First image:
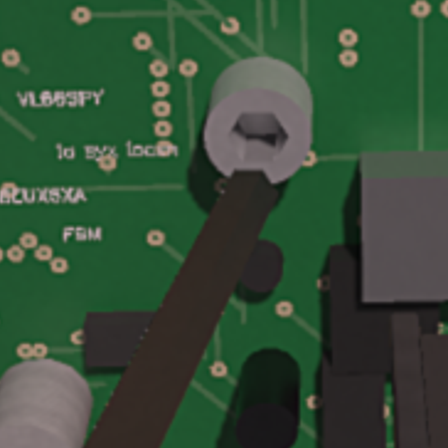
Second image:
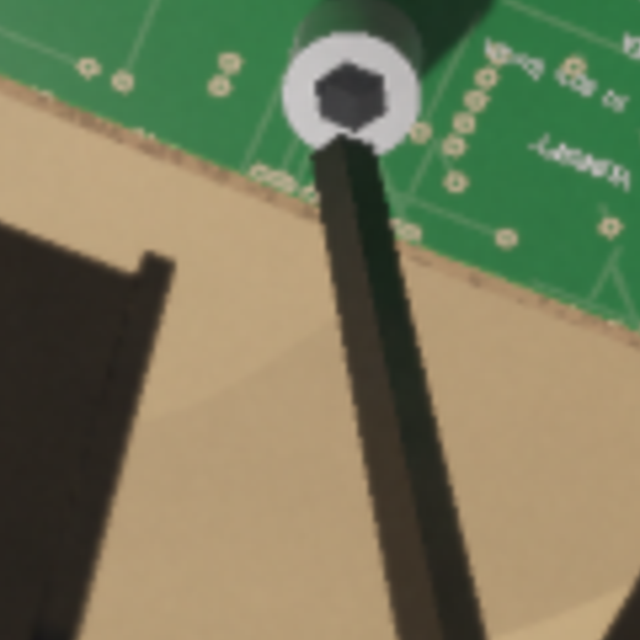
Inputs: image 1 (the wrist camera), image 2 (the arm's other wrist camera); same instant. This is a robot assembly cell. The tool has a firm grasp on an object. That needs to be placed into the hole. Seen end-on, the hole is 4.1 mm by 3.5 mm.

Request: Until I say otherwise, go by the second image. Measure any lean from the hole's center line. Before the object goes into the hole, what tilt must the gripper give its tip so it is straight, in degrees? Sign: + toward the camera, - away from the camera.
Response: -3°
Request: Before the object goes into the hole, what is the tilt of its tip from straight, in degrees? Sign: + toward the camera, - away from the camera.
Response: +3°
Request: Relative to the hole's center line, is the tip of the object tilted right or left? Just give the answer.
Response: Left
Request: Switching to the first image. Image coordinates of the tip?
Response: (250, 191)
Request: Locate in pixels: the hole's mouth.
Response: (257, 137)
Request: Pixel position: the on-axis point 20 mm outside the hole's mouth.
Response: (242, 293)
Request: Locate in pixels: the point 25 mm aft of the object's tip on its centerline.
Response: (132, 425)
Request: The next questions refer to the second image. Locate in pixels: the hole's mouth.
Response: (351, 97)
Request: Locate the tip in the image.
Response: (344, 162)
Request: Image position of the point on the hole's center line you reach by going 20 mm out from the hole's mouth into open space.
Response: (322, 293)
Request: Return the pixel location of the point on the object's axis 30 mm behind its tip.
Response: (429, 582)
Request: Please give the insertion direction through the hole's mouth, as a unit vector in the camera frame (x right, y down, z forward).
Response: [-0.04, -0.36, 0.93]
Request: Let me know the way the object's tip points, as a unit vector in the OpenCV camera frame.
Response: [-0.20, -0.43, 0.88]
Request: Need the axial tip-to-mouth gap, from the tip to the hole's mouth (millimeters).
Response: 7.6 mm
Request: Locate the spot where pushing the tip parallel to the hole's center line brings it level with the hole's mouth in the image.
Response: (354, 96)
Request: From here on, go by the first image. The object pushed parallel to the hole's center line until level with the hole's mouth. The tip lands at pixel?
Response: (256, 138)
